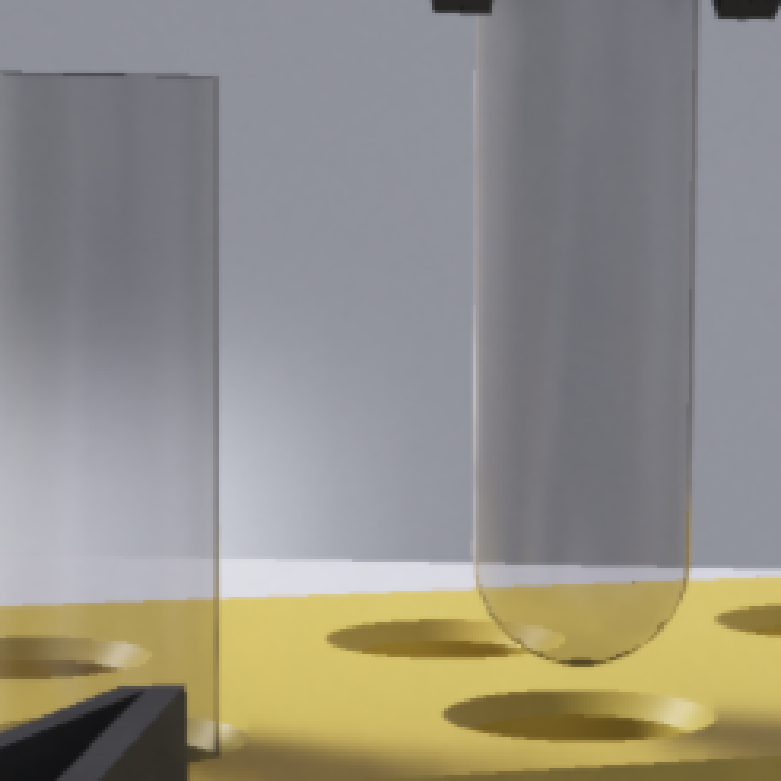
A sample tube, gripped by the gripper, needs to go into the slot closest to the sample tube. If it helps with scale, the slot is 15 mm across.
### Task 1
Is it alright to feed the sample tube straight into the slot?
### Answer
Yes. It's lined up and straight, so guide it straight in.
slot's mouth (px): [579, 714]
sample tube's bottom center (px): [580, 662]
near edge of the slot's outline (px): [579, 736]
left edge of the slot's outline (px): [465, 713]
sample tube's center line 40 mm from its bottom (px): [587, 46]
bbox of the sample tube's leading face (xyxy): [559, 659, 602, 666]
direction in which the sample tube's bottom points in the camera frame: [-0.01, 0.99, 0.11]
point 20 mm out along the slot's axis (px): [583, 410]
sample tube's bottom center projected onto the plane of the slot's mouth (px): [580, 714]
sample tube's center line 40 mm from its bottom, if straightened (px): [588, 46]
